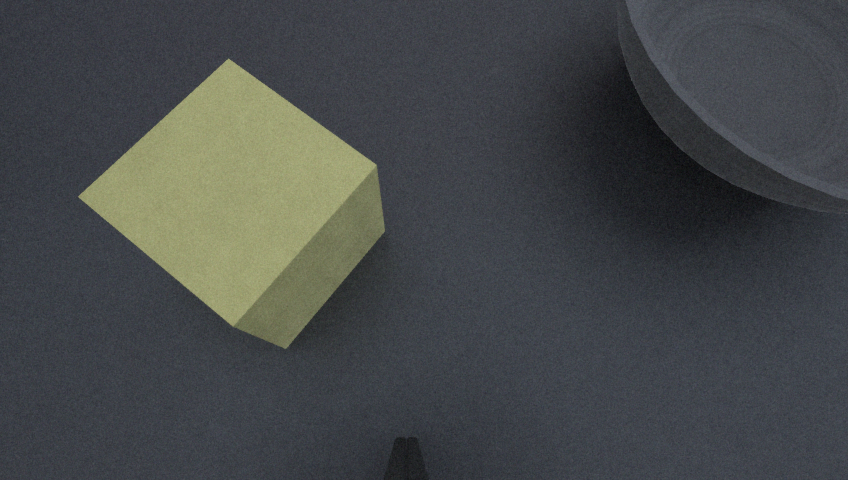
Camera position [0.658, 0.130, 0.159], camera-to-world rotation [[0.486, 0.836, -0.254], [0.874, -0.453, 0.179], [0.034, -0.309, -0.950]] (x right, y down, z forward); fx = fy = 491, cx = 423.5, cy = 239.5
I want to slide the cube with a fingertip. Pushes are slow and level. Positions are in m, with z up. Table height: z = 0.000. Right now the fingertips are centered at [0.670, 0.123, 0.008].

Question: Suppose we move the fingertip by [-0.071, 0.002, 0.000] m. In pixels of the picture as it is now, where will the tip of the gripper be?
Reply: [307, 239]

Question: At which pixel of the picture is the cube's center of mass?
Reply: [259, 217]

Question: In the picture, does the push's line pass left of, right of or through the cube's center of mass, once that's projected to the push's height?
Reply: Right of it

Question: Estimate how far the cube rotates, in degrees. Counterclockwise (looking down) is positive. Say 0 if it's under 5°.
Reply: 15
